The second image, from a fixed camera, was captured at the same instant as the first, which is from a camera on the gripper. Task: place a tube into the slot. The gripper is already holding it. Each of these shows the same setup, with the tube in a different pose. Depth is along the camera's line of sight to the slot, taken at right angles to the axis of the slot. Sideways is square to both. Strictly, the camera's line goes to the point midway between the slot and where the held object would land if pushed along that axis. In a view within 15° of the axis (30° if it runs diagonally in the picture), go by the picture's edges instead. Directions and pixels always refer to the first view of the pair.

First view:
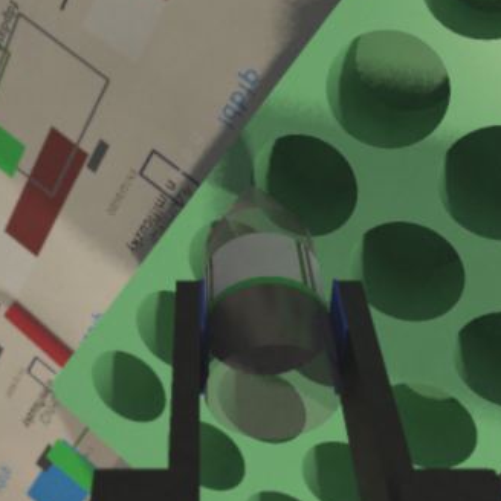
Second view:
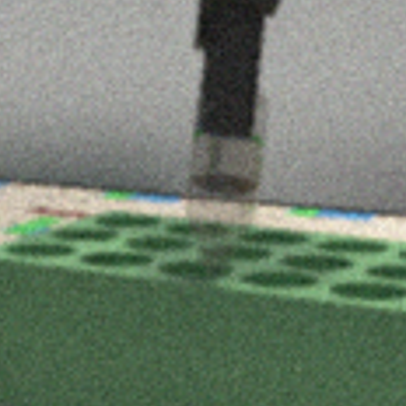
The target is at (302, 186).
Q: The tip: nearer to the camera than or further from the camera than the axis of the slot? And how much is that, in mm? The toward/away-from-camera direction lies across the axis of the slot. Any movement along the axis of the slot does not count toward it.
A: further, 11.4 mm
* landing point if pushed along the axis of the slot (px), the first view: (255, 194)

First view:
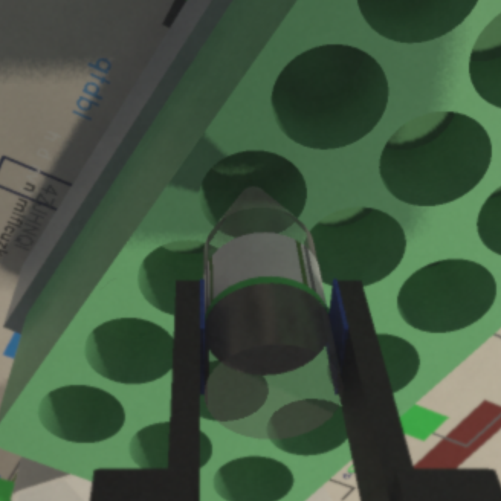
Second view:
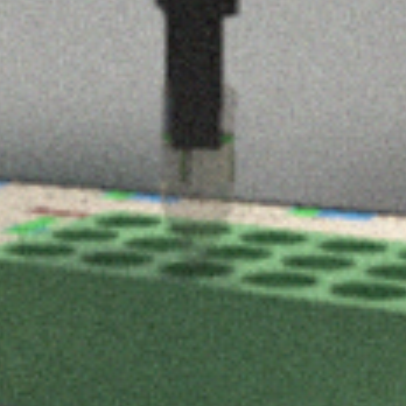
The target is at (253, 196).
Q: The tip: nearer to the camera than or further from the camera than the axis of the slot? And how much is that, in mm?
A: 0.0 mm
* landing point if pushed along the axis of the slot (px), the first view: (253, 196)

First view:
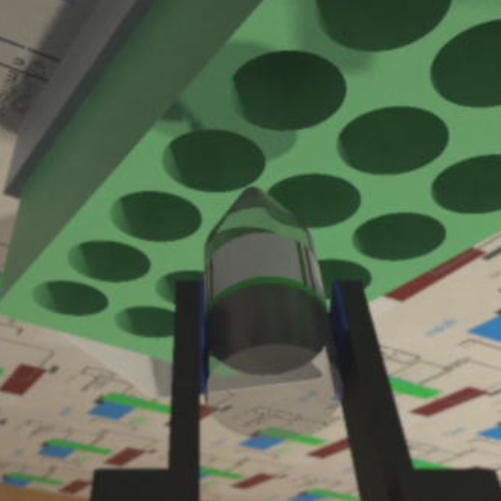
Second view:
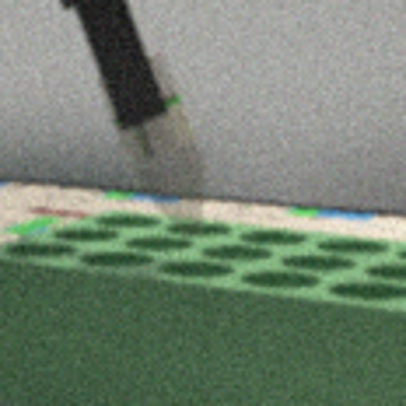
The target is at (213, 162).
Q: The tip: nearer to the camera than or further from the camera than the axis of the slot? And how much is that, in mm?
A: nearer, 0.2 mm
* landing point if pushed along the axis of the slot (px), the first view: (253, 163)

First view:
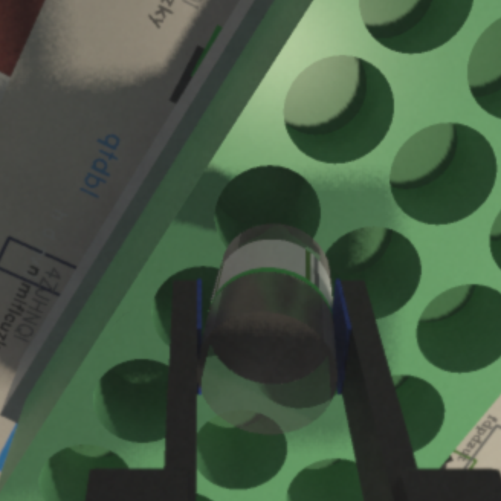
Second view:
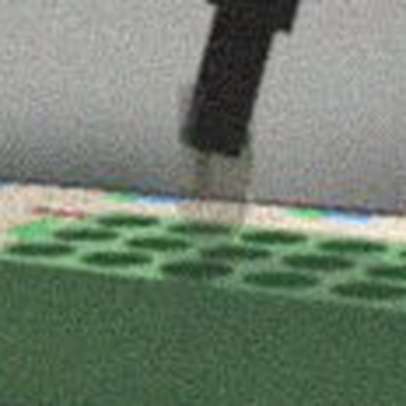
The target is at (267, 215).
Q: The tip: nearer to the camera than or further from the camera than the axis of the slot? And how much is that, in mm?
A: further, 6.4 mm
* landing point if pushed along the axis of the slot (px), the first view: (277, 235)
